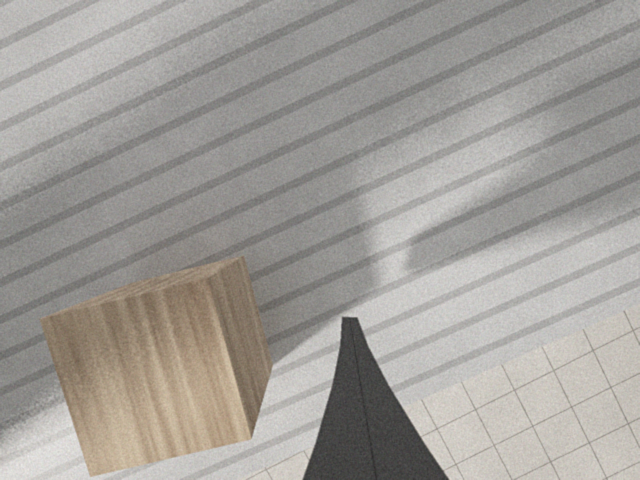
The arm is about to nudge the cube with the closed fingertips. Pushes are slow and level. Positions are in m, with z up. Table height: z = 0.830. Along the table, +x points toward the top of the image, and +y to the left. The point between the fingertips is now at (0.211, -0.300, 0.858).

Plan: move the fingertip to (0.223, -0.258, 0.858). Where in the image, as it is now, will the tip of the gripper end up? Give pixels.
(212, 295)

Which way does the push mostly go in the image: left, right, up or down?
left

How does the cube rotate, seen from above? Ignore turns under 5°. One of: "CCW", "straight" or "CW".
CCW

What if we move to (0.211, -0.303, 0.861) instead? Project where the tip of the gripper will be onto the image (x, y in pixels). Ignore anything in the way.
(358, 334)

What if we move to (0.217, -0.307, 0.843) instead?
(365, 299)

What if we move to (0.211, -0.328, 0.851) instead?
(428, 323)
